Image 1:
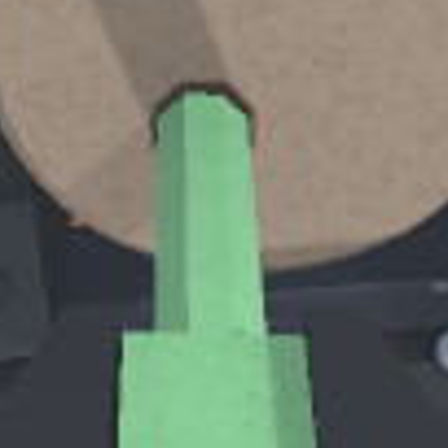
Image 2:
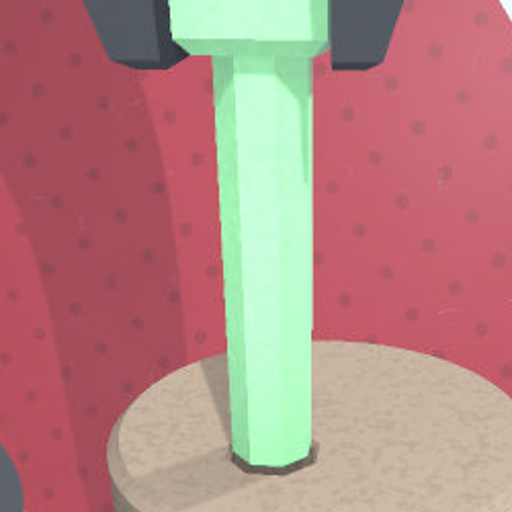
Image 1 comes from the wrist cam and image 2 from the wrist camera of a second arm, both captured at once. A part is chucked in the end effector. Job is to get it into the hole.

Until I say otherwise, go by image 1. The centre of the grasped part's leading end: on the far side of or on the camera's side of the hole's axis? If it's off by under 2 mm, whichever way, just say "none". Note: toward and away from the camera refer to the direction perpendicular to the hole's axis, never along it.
none
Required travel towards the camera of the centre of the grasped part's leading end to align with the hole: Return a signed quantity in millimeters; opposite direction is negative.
0.1
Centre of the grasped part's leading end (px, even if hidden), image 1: (202, 130)
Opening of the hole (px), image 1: (202, 128)
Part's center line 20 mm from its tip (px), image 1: (207, 281)
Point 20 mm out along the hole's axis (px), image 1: (206, 277)
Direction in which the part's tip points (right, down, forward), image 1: [-0.02, -0.44, 0.90]
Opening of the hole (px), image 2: (273, 450)
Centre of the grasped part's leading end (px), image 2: (272, 449)
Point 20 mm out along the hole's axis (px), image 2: (266, 224)
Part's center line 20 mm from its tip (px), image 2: (267, 222)
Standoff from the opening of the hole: 0.2 mm
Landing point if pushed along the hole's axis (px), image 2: (272, 451)
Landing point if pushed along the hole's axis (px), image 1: (202, 129)
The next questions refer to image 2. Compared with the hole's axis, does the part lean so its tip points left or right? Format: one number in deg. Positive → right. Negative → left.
0
